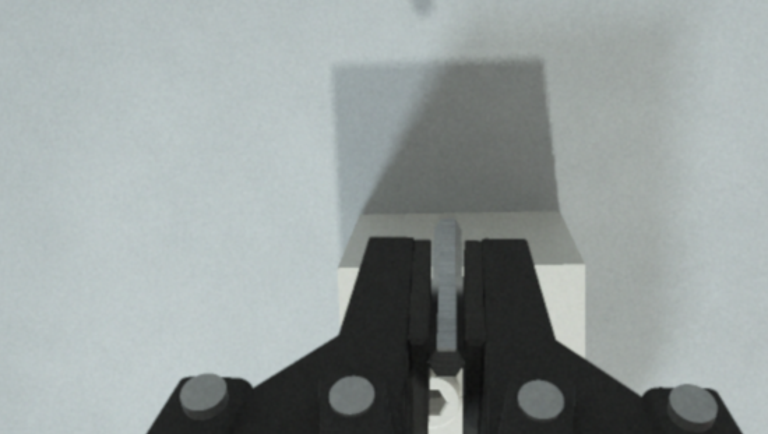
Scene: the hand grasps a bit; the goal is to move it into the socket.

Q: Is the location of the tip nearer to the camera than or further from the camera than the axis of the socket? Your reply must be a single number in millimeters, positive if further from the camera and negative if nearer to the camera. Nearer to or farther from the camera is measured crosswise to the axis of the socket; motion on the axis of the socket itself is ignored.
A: -32

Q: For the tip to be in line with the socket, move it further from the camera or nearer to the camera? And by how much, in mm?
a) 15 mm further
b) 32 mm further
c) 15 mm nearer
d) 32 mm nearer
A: b

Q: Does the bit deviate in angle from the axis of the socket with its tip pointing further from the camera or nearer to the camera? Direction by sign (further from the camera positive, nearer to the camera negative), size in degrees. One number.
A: -5

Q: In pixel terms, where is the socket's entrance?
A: (432, 402)

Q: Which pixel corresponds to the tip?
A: (447, 228)

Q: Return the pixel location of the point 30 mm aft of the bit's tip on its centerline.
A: (446, 320)

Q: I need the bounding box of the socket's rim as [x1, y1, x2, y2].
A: [418, 390, 445, 414]

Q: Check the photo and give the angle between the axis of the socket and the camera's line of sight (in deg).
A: 30 deg

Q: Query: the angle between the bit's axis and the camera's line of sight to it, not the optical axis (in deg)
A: 23 deg

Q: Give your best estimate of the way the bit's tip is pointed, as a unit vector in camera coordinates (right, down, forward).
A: [0.03, -0.24, 0.97]

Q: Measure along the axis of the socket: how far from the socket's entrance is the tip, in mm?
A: 1 mm

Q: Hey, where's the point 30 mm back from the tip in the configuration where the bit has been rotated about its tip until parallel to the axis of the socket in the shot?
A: (445, 301)

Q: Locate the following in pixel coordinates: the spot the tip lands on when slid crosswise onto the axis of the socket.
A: (431, 406)

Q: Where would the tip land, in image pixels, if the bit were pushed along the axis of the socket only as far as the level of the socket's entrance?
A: (448, 226)
